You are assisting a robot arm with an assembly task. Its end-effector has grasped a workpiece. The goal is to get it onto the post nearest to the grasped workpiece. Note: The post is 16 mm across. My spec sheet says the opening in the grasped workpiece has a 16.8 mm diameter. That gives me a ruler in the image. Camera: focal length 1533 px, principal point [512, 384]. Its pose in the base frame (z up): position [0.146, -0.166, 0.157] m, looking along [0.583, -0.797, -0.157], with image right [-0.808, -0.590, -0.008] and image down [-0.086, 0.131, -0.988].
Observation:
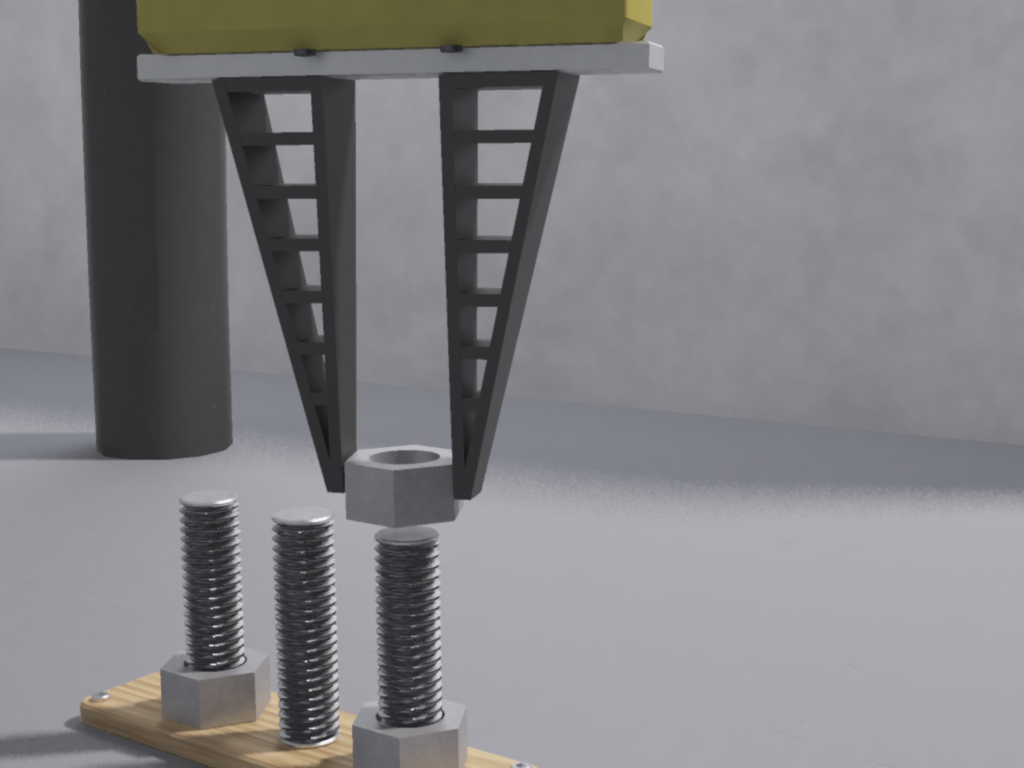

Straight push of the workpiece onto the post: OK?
Yes. It's lined up and straight, so push it straight on.
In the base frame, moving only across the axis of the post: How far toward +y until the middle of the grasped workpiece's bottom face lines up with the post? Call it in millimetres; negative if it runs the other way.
0
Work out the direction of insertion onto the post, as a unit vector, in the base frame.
[0.00, 0.00, -1.00]
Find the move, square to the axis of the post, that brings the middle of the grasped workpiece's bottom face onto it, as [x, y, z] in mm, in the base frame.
[0.1, -0.4, 0.0]
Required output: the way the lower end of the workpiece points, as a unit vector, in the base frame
[0.00, 0.00, -1.00]
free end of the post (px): [406, 533]
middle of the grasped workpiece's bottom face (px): [405, 513]
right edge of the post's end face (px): [437, 532]
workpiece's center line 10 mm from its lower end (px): [404, 471]
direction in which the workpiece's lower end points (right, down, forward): [0.01, 0.99, 0.16]
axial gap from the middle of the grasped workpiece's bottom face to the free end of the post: 5 mm
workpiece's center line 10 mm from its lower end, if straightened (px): [405, 471]
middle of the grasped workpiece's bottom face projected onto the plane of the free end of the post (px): [406, 533]
